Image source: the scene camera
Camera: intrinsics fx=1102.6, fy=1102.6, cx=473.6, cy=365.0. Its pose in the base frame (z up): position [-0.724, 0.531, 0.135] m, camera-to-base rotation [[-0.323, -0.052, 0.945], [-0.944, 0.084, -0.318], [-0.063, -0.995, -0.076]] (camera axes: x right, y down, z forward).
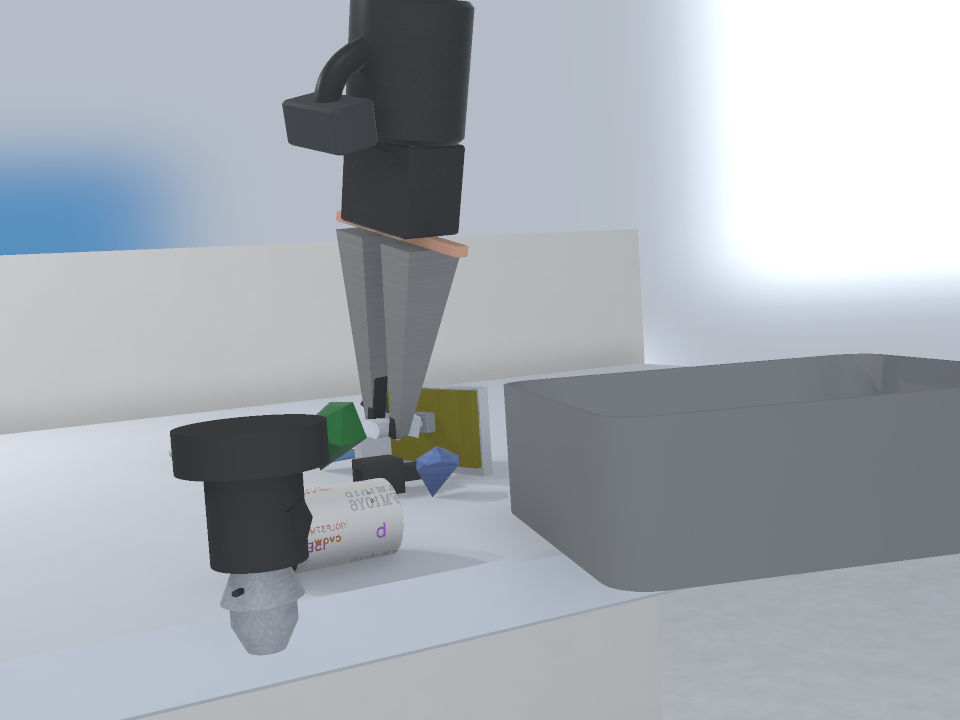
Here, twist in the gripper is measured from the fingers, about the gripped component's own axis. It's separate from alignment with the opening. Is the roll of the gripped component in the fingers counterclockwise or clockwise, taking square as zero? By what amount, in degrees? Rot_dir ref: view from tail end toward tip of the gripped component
Hard to tell from this view: probably between 9 degrees clockwise and 21 degrees counterclockwise. A closer look or another angle would help.
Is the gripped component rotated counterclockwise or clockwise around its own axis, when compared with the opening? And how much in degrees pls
Can't tell exactly from this view: somewhere between 31 degrees clockwise and 1 degree clockwise. A closer look or another angle would help.
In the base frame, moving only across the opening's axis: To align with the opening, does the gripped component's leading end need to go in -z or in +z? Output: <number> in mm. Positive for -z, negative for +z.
-0.1
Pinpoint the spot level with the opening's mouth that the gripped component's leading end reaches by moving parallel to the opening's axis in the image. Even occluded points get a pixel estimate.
(419, 422)
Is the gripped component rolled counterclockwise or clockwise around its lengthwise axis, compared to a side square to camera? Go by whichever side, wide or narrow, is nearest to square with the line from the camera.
Clockwise
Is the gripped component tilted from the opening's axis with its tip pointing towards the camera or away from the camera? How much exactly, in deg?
1 degree towards
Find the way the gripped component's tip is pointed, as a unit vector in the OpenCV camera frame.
[0.74, -0.06, 0.66]
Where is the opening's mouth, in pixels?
(419, 422)
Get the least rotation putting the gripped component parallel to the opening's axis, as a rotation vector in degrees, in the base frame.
[-2, -1, 1]
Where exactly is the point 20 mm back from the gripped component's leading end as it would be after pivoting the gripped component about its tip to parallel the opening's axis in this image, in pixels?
(393, 427)
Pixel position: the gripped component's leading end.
(419, 423)
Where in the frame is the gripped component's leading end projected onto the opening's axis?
(418, 422)
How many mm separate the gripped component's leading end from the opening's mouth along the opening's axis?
0.3 mm
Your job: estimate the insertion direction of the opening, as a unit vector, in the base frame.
[0.41, -0.91, 0.00]
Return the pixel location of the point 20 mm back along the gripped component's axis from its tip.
(392, 426)
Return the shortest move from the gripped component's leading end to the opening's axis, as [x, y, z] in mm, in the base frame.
[0.3, 0.1, 0.1]
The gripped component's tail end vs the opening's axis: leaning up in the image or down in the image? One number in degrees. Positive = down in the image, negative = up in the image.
-2
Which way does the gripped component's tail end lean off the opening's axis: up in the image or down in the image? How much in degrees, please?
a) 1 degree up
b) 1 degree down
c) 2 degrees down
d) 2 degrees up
d
